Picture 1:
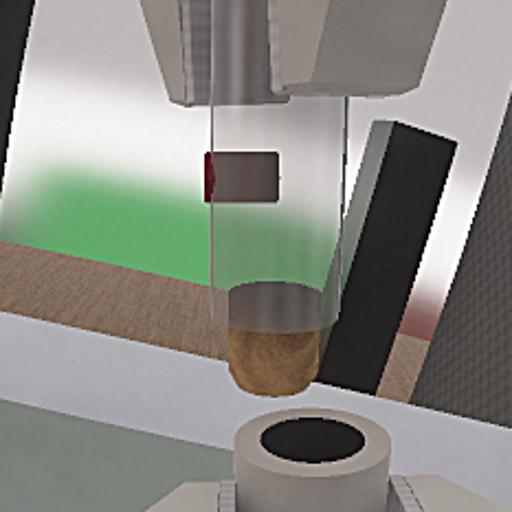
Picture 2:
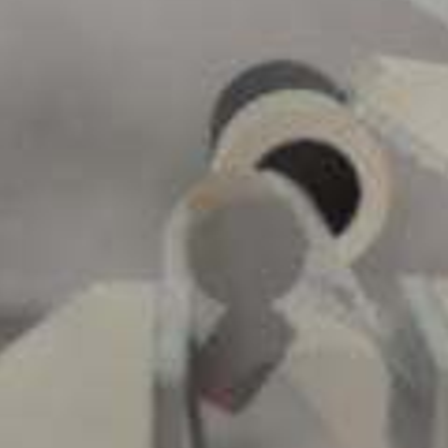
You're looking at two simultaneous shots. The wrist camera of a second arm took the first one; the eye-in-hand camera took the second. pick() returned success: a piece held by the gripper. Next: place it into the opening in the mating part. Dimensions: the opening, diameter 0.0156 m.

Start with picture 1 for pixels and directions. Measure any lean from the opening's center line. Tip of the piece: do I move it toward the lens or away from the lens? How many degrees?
Toward the lens, 3°
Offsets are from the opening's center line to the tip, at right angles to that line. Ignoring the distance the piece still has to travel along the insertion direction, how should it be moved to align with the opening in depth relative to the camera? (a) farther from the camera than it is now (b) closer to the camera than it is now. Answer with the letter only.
b
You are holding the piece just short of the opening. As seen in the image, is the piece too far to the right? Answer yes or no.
No
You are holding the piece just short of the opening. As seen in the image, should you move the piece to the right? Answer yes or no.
Yes
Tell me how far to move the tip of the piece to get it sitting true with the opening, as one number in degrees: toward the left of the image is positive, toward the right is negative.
-2°
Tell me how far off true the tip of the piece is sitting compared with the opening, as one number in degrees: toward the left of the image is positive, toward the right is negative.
2°
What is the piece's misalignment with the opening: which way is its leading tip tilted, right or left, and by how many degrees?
Left, 2 degrees
